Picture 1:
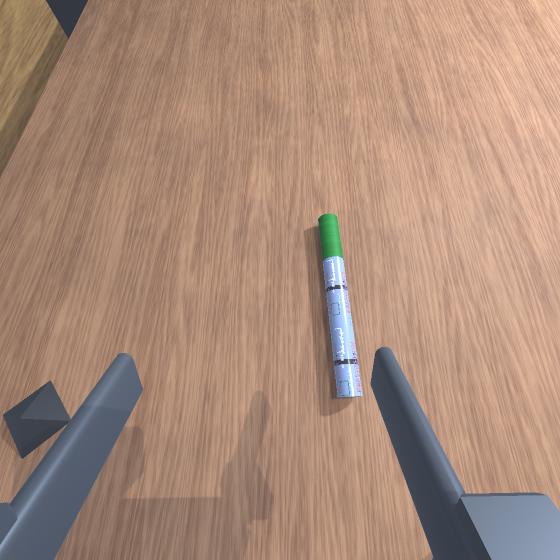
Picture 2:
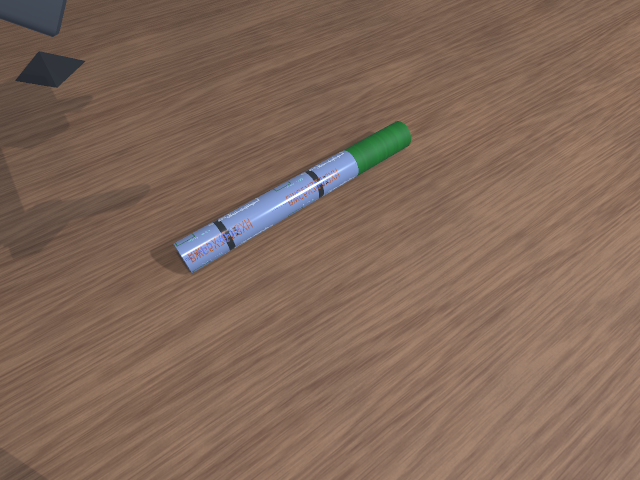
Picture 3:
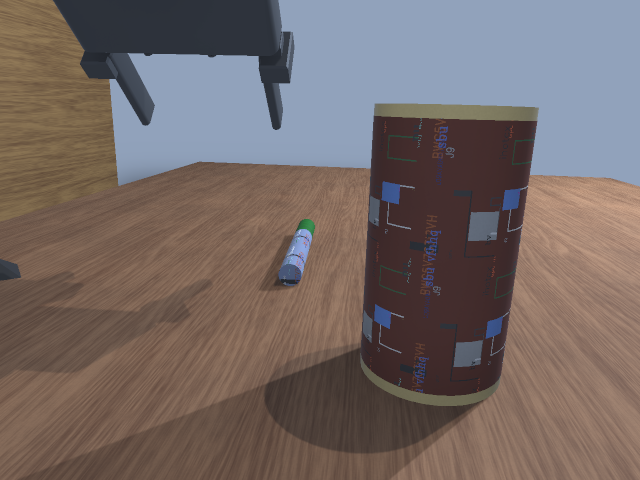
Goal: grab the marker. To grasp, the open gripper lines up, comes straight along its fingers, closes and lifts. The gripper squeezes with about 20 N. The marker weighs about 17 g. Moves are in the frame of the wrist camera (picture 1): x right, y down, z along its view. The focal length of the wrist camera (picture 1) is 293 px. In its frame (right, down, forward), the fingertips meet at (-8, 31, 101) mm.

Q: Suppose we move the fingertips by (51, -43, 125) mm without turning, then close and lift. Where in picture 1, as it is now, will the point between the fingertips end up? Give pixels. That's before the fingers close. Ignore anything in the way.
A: (335, 263)

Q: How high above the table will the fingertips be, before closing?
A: 13 mm

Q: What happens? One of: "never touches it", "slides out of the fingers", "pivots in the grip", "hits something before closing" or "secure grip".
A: secure grip
